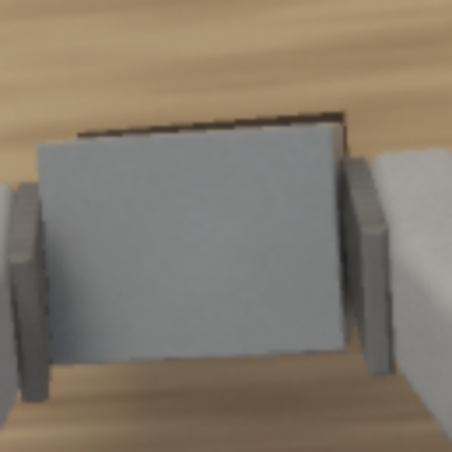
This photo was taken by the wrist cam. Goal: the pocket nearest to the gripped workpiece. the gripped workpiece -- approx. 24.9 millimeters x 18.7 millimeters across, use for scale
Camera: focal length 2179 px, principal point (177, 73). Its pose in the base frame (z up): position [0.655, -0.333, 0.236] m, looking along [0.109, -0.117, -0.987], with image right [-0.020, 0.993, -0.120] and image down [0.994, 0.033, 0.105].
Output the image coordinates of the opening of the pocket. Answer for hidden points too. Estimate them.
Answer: (219, 222)
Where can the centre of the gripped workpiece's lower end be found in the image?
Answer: (214, 230)
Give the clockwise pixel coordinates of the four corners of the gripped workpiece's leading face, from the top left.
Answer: (76, 138), (342, 121), (355, 324), (88, 338)
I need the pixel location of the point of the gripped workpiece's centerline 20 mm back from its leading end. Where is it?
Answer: (190, 246)
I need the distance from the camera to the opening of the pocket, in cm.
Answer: 20.7 cm
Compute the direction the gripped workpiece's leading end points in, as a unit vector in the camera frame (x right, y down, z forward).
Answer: [0.12, 0.01, 0.99]
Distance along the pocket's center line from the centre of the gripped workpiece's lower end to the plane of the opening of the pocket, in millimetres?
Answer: Hard to tell from nearly end-on: probably 0 to 14 mm. A side view would settle it.
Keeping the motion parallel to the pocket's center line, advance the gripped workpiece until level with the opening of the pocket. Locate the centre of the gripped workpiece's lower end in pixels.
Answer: (219, 223)
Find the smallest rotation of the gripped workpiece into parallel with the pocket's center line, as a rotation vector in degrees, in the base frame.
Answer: [0, 6, 0]
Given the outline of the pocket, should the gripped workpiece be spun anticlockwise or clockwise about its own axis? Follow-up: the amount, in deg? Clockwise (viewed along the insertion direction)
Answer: anticlockwise, 1°
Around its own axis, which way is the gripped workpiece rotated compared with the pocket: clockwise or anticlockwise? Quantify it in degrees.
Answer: clockwise, 1°
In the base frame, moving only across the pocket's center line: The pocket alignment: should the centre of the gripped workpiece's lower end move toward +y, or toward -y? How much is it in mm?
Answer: 0 mm
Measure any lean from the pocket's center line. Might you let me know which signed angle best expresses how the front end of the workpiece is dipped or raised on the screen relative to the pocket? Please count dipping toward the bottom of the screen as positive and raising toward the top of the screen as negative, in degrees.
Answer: +6°
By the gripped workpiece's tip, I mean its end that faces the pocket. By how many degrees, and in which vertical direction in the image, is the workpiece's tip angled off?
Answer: 6° down
